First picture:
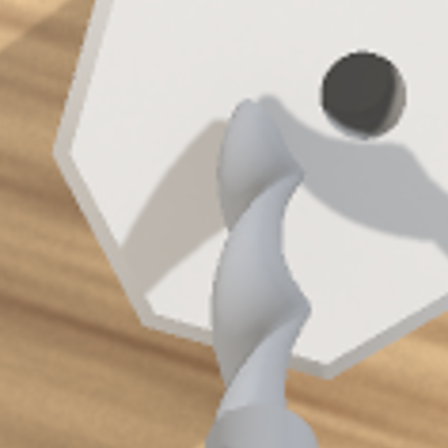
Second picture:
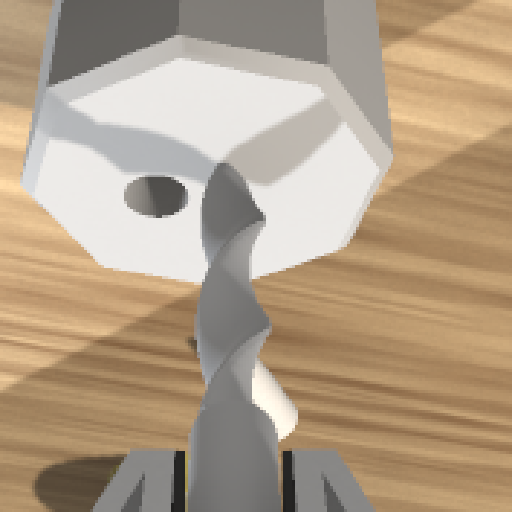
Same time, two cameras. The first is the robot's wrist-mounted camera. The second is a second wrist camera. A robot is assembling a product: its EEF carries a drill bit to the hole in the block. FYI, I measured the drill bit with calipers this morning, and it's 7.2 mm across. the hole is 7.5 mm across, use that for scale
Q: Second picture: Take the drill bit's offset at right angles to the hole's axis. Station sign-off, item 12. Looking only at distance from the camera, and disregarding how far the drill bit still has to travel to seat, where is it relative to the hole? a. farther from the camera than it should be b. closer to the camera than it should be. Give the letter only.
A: b
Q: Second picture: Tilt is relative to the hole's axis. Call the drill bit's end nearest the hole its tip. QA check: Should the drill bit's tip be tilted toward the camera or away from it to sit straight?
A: The tip should be tilted 21° toward the camera.
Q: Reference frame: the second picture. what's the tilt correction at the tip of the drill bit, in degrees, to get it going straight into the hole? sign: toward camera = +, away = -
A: +21°
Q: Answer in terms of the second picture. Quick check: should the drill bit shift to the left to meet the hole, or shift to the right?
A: It should shift to the left.
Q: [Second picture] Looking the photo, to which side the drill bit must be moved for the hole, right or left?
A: Left
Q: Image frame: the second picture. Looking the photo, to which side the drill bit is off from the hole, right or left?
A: Right
